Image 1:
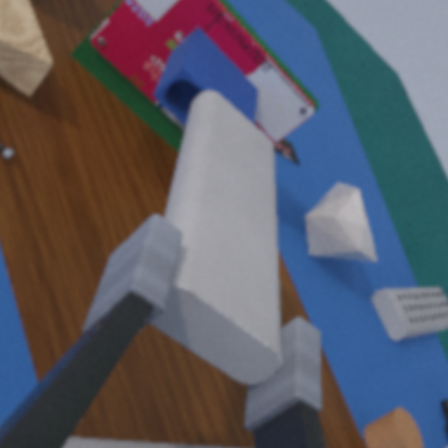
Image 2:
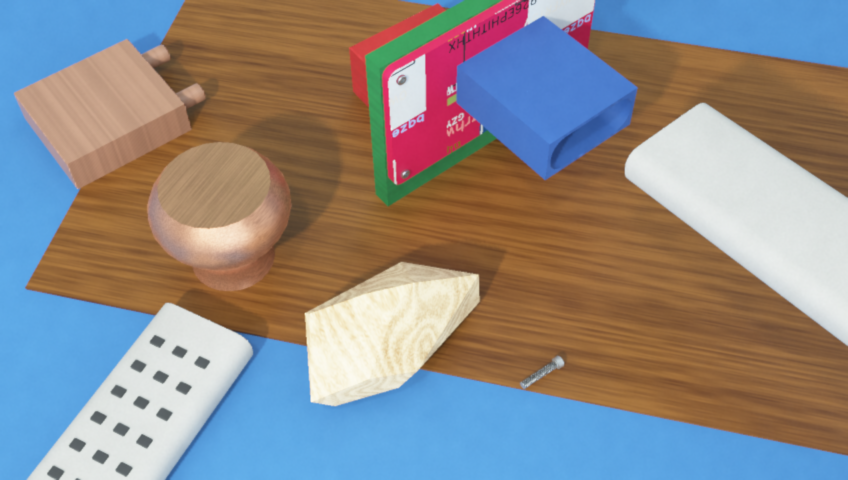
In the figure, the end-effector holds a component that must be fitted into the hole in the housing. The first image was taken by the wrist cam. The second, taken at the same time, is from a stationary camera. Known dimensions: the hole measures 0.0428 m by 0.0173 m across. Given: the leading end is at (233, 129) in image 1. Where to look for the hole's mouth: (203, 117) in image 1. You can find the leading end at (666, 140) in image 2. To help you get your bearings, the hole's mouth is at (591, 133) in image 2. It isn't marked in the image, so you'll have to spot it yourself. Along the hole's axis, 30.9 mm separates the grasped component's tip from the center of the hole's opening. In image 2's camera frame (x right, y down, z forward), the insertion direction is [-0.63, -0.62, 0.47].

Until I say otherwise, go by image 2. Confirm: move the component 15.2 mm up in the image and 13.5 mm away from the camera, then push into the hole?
No. That move goes the wrong way. Tilt the component's rear end 2 deg down in the image and 5 deg away from the camera, pivoting on its leading end. Turn it 4 deg clockwise, as seen from its rear end. Shift the component 15.2 mm down in the image and 13.5 mm away from the camera. Then push it straight in.
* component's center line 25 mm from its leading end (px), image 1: (231, 154)
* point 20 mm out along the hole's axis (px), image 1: (197, 137)
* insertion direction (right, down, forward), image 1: [0.03, -0.64, 0.77]
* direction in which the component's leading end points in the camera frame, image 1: [-0.03, -0.57, 0.82]
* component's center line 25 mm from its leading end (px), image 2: (719, 177)
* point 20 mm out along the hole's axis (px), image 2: (628, 164)
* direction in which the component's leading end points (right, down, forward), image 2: [-0.60, -0.57, 0.56]
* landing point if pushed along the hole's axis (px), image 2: (605, 92)
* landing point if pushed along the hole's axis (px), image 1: (239, 97)
